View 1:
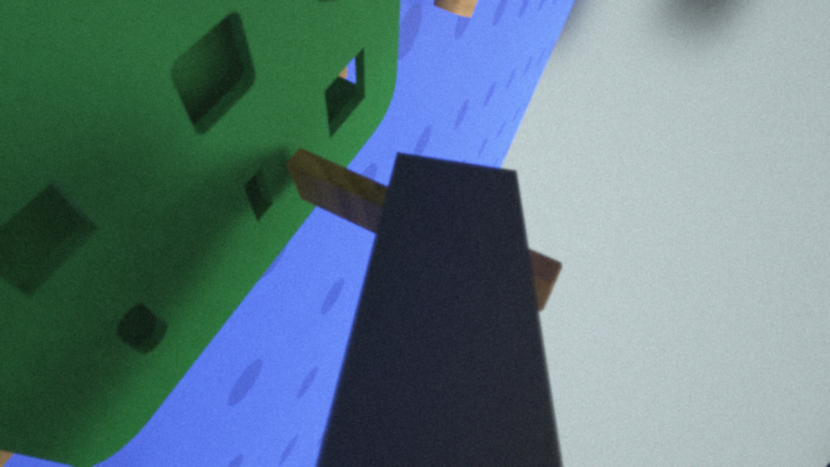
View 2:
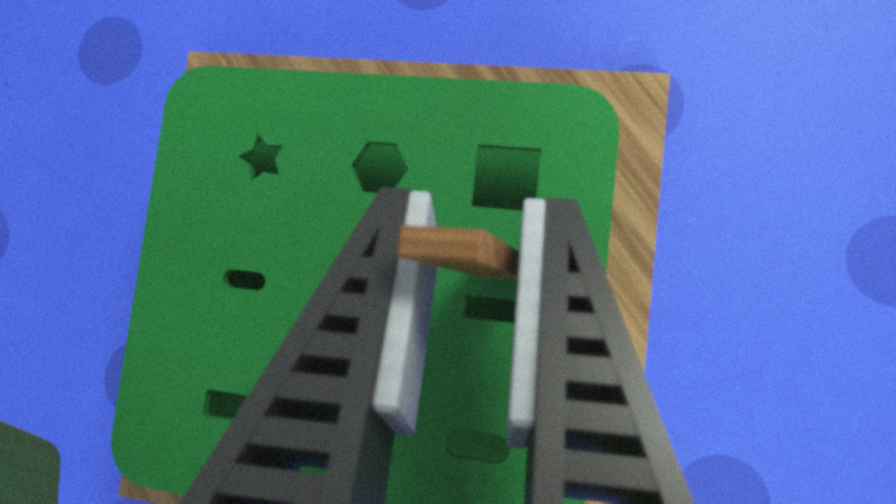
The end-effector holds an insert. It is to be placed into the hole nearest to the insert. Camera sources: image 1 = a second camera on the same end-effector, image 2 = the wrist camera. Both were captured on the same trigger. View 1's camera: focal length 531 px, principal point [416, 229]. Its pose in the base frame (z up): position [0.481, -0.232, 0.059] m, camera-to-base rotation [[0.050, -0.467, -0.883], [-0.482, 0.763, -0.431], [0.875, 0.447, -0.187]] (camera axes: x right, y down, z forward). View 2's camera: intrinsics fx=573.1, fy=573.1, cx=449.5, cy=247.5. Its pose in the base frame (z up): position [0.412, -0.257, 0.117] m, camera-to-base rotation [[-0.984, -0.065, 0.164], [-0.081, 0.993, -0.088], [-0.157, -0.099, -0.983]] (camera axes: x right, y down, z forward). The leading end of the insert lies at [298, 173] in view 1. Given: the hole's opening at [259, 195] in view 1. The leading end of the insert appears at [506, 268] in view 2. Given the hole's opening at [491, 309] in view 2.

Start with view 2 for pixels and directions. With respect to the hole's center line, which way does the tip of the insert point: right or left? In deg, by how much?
right, 6 degrees
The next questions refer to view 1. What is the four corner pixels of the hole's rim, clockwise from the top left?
[261, 166], [273, 203], [257, 222], [243, 186]
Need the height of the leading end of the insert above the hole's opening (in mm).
1 mm
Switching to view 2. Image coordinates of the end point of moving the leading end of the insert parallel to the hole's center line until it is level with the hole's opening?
[507, 269]
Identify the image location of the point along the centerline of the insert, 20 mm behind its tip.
[479, 258]
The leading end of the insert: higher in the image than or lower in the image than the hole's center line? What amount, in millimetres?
higher, 6 mm
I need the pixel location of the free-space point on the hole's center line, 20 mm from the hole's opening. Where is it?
[477, 310]
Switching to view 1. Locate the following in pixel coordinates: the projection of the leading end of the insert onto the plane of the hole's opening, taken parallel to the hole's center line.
[290, 169]
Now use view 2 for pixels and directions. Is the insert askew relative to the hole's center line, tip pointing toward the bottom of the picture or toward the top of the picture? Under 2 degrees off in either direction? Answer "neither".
neither
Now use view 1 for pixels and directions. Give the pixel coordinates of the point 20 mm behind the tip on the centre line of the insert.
[422, 230]
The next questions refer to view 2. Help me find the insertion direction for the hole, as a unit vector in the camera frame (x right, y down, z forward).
[0.16, 0.10, 0.98]
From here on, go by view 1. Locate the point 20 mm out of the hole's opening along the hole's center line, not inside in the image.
[389, 264]
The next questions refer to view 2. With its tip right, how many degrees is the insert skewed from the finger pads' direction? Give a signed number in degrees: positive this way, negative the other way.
9
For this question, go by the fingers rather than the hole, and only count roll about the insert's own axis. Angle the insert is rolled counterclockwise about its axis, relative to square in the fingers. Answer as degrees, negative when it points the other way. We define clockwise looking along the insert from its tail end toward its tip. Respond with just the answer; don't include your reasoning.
0
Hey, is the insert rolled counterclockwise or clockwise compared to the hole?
counterclockwise
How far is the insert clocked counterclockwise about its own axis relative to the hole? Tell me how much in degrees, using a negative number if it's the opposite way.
2
